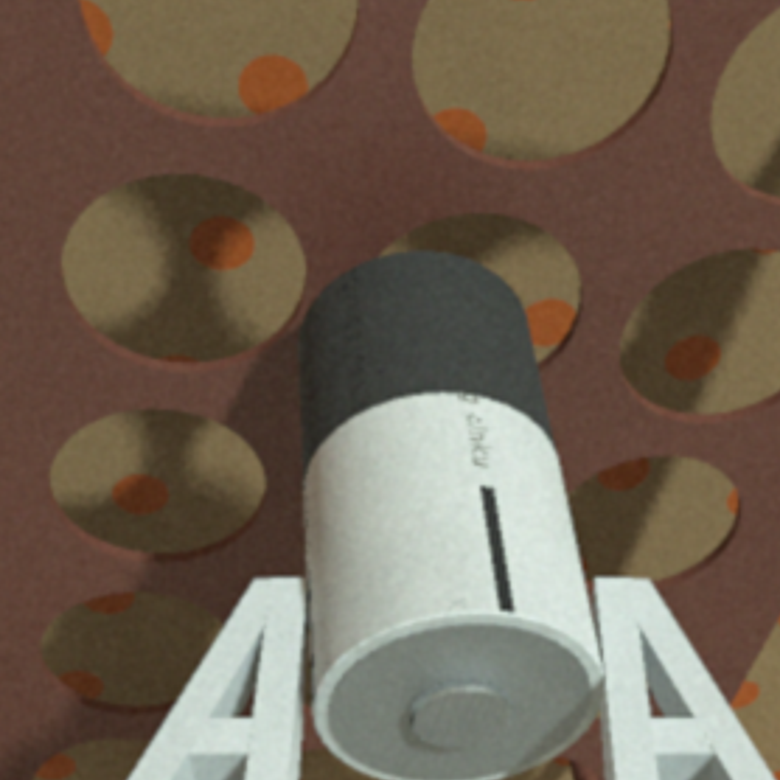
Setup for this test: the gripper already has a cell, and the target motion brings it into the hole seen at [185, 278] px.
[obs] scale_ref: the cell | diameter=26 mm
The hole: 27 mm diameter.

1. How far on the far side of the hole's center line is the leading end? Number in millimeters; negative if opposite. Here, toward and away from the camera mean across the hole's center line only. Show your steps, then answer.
Leading end at (414, 343), hole at (185, 278)
Gap along the axis ≈ 7.7 mm
Pushed straight in, it lands at (407, 302)
Its miss has a component of 37.1 px further from the camera
Scale that way ≈ 7.17 px/mm
Offset = 37.1 / 7.17 = 5.2 mm
Final answer: 5.2
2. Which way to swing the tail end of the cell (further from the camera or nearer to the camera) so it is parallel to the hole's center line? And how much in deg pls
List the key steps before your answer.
Leading end at (414, 343)
50 mm back along its center line: (460, 708)
If it were straight, that would be at (471, 697)
The difference has a component of 9.9 px further from the camera
At about 6.99 px/mm, that's 9.9 / 6.99 = 1.4 mm
Its tail end leans asin(1.4 / 50) = 2° that way, so its leading end points nearer to the camera
Final answer: 2 deg nearer
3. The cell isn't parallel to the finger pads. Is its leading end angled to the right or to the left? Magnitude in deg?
6 deg left
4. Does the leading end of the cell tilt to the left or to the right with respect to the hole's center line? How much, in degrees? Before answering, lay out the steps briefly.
Leading end at (414, 343)
50 mm back along its center line: (460, 708)
If it were straight, that would be at (471, 697)
The difference has a component of 11.0 px to the left
At about 11.3 px/mm, that's 11.0 / 11.3 = 1.0 mm
Its tail end leans asin(1.0 / 50) = 1° that way, so its leading end points to the right
Final answer: 1 deg right
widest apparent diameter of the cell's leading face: 231 px
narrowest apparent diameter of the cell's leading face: 177 px
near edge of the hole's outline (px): (170, 173)
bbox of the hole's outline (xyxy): [61, 173, 306, 372]
